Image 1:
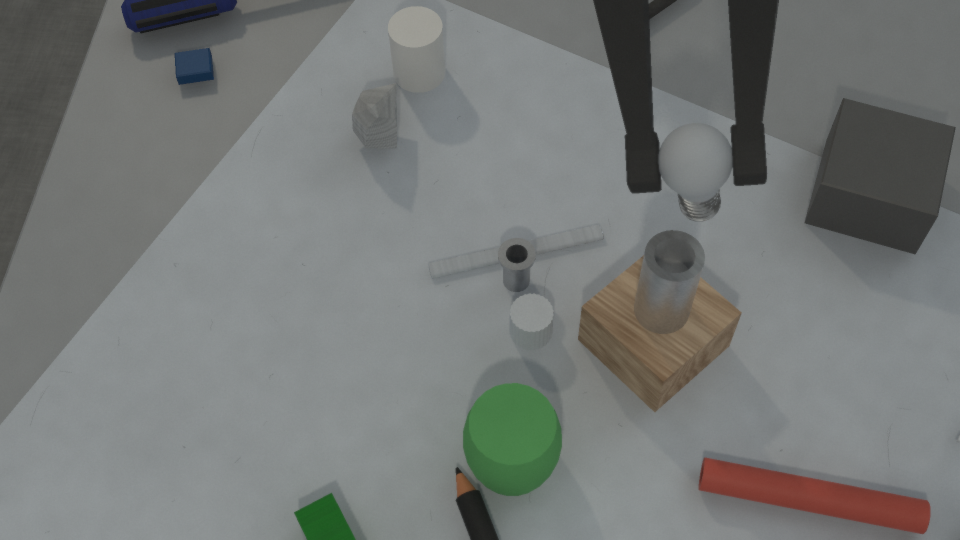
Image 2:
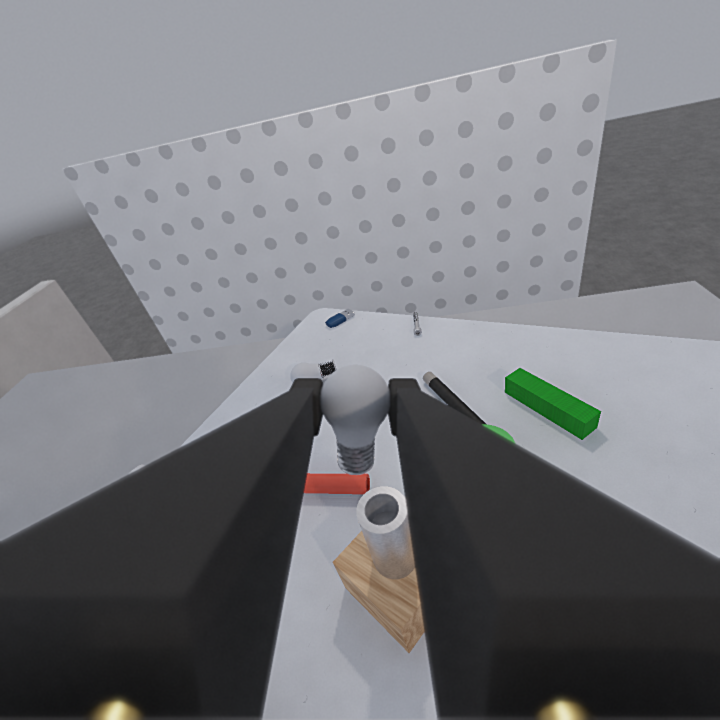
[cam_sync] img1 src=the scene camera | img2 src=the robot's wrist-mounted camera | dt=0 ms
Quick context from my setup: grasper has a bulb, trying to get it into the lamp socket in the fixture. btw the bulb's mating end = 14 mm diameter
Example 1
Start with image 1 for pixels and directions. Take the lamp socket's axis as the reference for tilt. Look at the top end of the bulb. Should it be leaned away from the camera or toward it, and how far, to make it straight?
Away from the camera, 8 degrees
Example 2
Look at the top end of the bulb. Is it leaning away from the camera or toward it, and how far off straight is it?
Toward the camera, 8 degrees
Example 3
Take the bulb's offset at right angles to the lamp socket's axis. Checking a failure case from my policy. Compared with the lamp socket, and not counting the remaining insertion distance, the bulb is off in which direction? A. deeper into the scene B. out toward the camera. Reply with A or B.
A
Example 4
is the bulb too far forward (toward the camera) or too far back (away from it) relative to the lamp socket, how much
too far back, 1.4 mm
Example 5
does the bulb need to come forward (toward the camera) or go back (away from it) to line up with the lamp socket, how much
forward, 1.4 mm
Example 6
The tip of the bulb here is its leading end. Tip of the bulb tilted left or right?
Right
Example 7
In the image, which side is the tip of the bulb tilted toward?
Right
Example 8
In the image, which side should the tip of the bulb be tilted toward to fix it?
Left
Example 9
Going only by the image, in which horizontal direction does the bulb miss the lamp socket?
Rightward
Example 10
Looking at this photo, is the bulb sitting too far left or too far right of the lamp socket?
It's sitting too far right.
